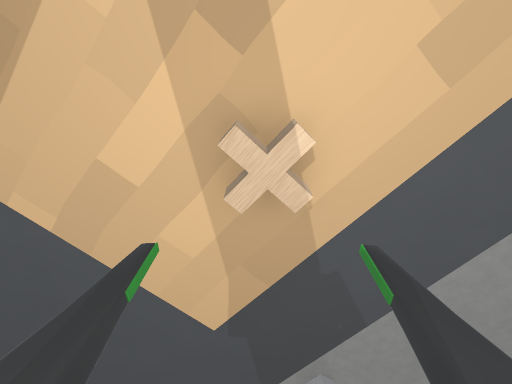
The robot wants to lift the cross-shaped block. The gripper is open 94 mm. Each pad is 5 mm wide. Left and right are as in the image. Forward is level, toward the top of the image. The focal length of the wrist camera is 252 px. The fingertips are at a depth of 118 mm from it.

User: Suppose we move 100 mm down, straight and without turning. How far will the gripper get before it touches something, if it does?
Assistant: All the way

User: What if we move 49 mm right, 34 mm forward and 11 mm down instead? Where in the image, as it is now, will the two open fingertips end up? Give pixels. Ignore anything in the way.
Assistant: (263, 169) and (474, 170)

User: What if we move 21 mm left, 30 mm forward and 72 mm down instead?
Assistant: (159, 145) and (297, 145)

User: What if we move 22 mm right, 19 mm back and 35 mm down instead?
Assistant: (219, 237) and (370, 239)

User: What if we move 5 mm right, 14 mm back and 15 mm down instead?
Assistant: (182, 250) and (354, 251)

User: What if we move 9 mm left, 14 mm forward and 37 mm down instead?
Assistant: (163, 187) and (325, 188)

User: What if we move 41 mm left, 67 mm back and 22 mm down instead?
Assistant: (124, 309) and (266, 310)

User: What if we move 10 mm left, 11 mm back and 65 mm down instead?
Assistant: (179, 203) and (310, 204)

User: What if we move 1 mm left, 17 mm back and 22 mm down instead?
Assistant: (176, 247) and (339, 249)
